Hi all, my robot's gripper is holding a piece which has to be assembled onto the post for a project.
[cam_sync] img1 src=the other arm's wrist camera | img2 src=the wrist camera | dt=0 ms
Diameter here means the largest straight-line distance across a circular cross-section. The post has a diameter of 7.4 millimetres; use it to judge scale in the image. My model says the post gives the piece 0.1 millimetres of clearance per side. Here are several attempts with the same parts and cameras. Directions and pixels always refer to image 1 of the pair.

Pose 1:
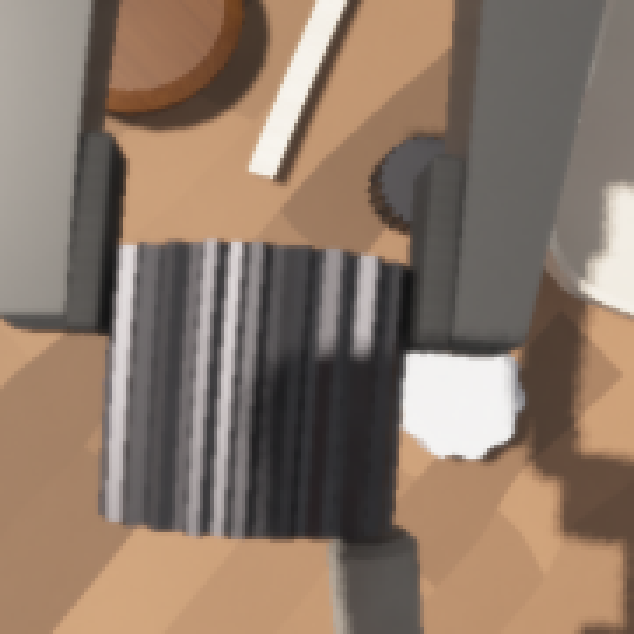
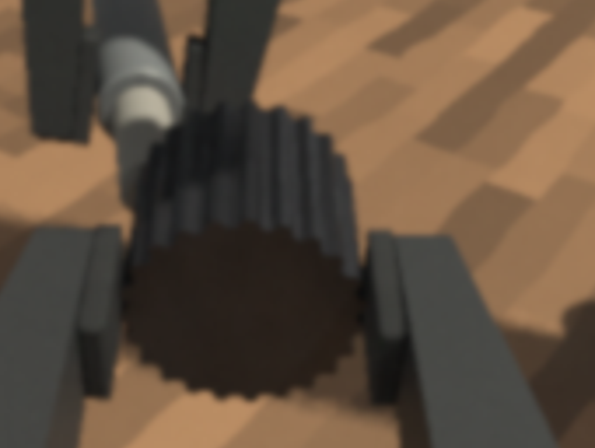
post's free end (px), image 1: (371, 534)
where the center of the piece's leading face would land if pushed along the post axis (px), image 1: (249, 550)

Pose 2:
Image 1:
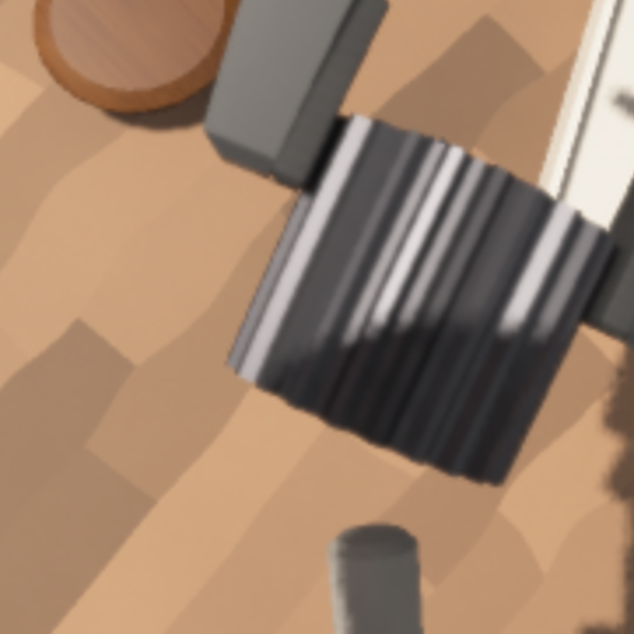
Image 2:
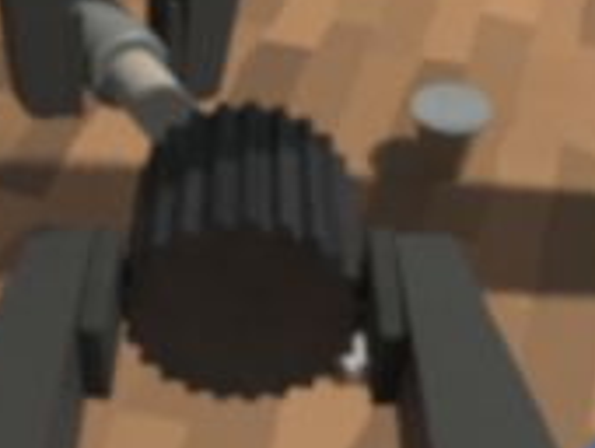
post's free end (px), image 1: (371, 534)
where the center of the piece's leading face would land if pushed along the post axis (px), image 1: (374, 540)

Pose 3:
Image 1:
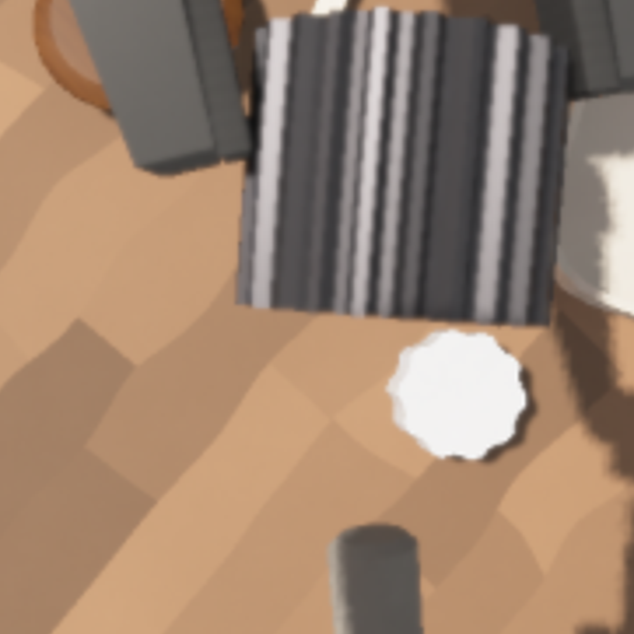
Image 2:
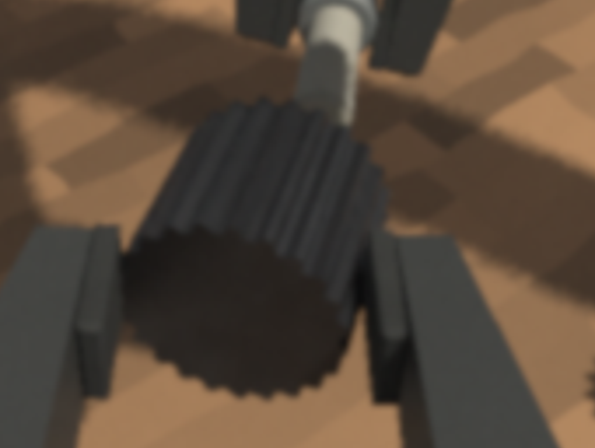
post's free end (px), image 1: (371, 534)
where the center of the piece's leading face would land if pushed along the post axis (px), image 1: (406, 542)
